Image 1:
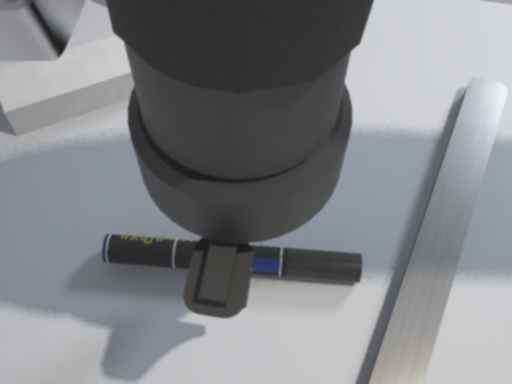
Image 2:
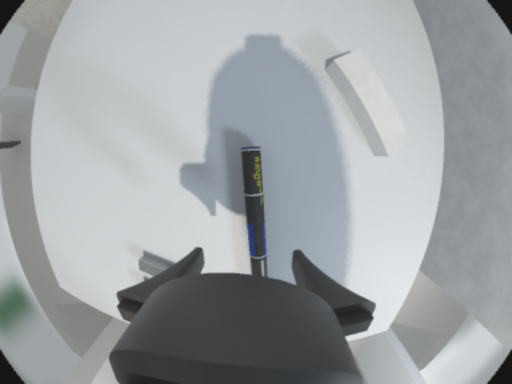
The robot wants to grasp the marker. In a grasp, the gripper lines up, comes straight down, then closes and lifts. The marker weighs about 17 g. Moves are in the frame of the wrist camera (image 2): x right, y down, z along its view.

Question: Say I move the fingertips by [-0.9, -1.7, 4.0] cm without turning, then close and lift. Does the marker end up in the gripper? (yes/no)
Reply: yes

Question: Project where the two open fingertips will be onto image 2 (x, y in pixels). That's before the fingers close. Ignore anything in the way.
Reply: [205, 224] and [274, 225]

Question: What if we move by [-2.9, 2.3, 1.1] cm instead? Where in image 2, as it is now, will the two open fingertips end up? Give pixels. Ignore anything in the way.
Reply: [176, 275] and [250, 281]

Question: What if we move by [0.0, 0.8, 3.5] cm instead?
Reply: [214, 252] and [284, 253]

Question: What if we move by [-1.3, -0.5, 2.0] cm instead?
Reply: [194, 241] and [271, 245]
